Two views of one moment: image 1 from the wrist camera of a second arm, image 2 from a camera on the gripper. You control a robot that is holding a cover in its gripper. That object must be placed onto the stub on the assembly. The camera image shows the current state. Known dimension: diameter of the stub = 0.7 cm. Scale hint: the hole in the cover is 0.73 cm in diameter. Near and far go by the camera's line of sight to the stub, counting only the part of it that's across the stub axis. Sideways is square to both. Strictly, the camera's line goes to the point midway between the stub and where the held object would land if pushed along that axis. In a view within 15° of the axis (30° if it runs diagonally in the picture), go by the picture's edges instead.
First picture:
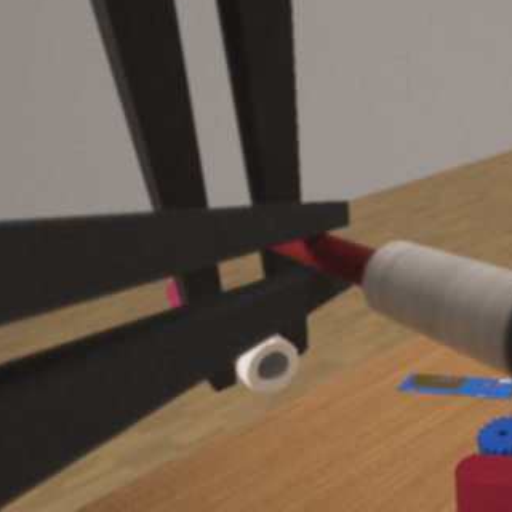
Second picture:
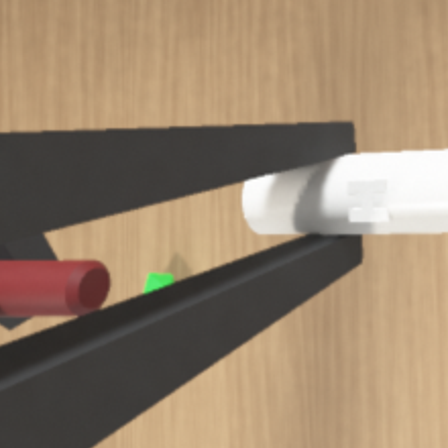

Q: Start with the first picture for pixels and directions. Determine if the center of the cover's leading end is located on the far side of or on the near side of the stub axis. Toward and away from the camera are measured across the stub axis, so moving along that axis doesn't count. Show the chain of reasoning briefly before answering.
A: The first picture: leading end at [273, 367], stub at [278, 234]
The second picture: leading end at [264, 197], stub at [94, 287]
Let g be the gap along the axis, d the offset away from the first picture's camera, and s the offset downward in the first picture
s ≈ 24.6 mm
In the first picture it looks -11.8 mm out along the axis: 0.39 g - 0.9 d + 0.2 s = -11.8
In the second picture it looks 22.3 mm out along the axis: 0.71 g + 0.64 d + 0.29 s = 22.3
Solving: g = 3.3 mm, d = 20.0 mm
Final answer: far side

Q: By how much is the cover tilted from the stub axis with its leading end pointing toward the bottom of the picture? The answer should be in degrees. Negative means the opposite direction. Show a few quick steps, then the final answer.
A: Leading end at [273, 367]
10 mm back along its center line: [258, 354]
If it were straight, that would be at [258, 354]
The difference has a component of 0.1 px toward the top of the picture
At about 4.59 px/mm, that's 0.1 / 4.59 = 0.0 mm
Its rear end leans asin(0.0 / 10) = 0° that way
Final answer: 0
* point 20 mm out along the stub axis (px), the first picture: [248, 223]
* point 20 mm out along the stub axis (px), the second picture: [229, 287]
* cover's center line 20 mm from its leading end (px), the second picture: [373, 193]
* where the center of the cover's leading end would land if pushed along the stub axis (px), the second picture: [247, 197]
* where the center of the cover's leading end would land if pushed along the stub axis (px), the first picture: [278, 371]

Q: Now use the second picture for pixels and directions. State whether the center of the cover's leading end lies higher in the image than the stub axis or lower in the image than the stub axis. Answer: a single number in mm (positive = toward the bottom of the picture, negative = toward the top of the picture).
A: -12.3

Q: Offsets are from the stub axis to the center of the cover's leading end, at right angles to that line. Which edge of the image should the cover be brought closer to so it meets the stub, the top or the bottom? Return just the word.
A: bottom
